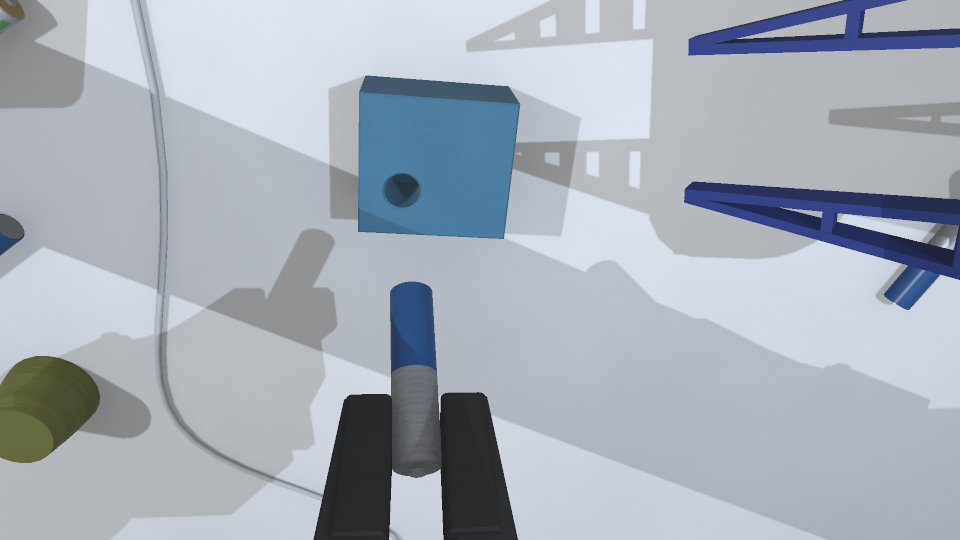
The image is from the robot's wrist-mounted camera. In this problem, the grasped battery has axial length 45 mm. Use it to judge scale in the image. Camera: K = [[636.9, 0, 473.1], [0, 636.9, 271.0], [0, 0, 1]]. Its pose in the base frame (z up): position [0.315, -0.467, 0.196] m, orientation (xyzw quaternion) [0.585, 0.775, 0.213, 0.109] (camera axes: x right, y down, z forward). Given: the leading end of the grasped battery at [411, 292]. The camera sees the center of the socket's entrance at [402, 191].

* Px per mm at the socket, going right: 3.3
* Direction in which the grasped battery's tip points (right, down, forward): [-0.08, -0.83, 0.56]
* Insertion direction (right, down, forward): [-0.08, -0.46, 0.89]
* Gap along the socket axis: 4.60 cm
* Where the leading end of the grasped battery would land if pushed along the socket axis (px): [412, 220]
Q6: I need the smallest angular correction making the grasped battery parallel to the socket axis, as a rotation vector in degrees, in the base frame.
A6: [9, -27, 0]
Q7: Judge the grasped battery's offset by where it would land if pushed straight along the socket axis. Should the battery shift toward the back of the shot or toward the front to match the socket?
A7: Toward the front
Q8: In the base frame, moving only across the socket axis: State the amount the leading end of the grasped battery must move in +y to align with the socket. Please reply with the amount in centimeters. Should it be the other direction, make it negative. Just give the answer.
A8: -0.52
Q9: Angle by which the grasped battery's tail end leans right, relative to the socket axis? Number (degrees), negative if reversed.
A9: +3
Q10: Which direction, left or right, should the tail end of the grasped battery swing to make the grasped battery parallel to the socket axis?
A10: Left
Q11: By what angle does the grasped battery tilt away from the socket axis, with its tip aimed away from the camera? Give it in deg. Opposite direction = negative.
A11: -29
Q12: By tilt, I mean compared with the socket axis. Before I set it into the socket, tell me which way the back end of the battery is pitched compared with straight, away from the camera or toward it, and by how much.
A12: Away from the camera by 29°
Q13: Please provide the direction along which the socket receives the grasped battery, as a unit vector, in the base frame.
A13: [0.00, 0.00, -1.00]
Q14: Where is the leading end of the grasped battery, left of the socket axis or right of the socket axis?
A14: Right
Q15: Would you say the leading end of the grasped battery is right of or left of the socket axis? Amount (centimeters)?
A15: 0.33 cm right
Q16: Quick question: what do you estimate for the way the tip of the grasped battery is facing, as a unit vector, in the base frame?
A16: [-0.45, -0.15, -0.88]
